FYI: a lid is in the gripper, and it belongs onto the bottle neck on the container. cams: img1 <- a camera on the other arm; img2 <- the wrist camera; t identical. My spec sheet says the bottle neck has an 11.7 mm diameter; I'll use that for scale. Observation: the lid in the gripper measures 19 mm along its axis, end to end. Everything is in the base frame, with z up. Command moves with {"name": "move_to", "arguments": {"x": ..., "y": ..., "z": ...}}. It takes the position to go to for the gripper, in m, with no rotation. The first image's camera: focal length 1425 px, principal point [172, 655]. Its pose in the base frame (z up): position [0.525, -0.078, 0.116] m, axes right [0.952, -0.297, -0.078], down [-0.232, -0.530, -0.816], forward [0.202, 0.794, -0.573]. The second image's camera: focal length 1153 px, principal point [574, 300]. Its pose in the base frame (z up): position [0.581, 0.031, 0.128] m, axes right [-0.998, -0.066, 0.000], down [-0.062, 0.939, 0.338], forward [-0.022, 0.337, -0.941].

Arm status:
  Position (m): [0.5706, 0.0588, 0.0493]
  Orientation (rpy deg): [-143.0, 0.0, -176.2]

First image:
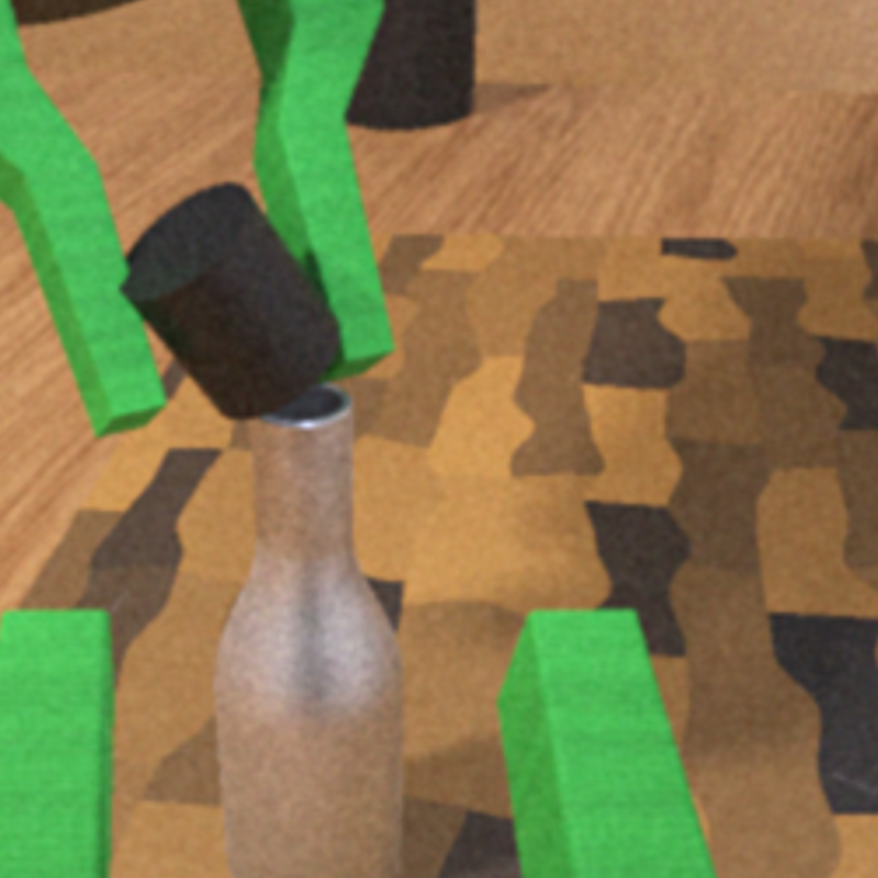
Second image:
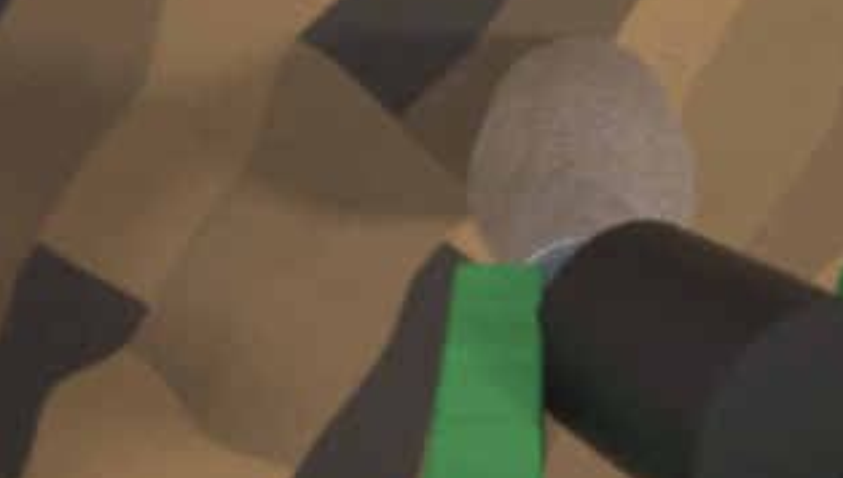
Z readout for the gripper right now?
0.0493 m
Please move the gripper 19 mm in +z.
{"name": "move_to", "arguments": {"x": 0.5706, "y": 0.0588, "z": 0.0683}}
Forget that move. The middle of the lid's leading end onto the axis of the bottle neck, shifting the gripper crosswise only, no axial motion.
{"name": "move_to", "arguments": {"x": 0.5736, "y": 0.0596, "z": 0.0493}}
